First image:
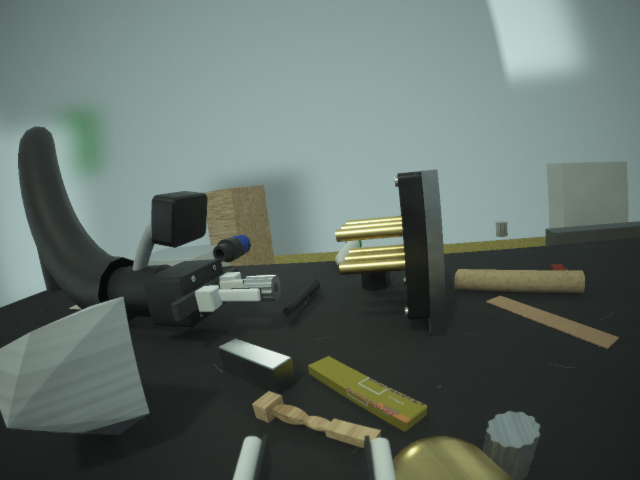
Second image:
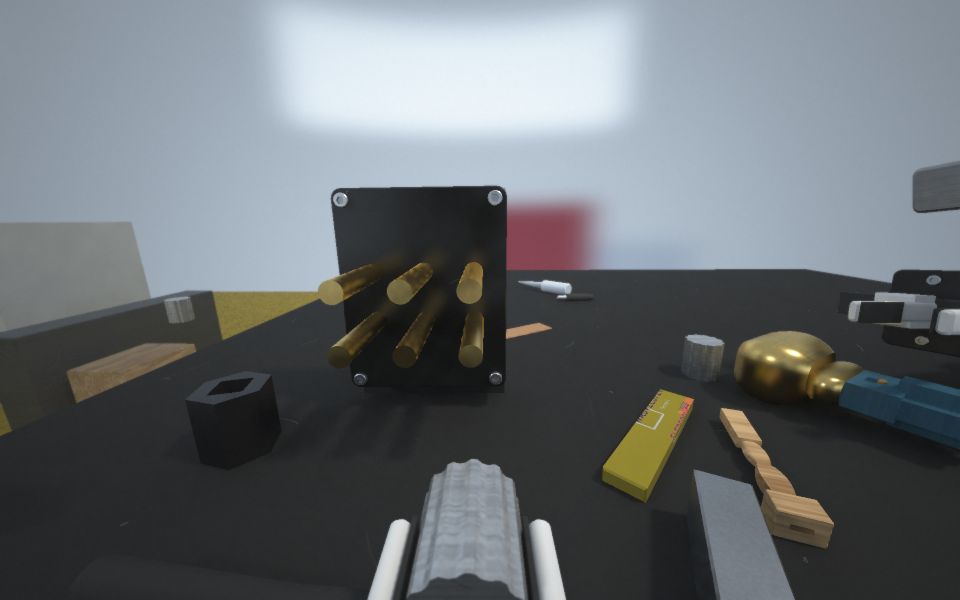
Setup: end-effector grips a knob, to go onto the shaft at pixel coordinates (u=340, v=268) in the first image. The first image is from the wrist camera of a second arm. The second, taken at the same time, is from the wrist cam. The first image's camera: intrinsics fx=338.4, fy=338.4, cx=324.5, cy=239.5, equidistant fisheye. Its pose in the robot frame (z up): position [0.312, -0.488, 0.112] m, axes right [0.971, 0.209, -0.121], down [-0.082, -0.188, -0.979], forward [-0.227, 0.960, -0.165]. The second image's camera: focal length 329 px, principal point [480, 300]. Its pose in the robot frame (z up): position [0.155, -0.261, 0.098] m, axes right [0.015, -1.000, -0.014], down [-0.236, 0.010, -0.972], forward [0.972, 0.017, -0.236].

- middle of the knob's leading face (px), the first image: [276, 287]
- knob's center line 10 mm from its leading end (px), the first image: [264, 288]
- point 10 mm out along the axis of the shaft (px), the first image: [327, 269]
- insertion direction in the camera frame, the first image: [0.97, -0.08, -0.23]
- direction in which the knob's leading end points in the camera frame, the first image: [0.97, -0.08, -0.23]
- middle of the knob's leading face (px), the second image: [472, 498]
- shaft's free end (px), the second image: [470, 356]
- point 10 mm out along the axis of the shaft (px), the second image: [469, 368]
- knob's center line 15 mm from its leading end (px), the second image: [468, 568]
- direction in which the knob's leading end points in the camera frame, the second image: [0.01, -0.24, 0.97]
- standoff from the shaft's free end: 5.13 cm
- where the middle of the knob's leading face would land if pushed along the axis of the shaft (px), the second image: [477, 385]
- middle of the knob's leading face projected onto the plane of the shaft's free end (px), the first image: [342, 284]
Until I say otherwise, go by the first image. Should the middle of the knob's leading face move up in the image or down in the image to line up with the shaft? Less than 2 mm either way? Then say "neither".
up
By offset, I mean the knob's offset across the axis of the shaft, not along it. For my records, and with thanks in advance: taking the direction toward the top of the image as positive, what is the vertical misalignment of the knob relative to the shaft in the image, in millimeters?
-11.7 mm
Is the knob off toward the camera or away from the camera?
away from the camera
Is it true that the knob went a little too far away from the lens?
Yes
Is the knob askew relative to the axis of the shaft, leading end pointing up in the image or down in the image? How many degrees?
0.0°
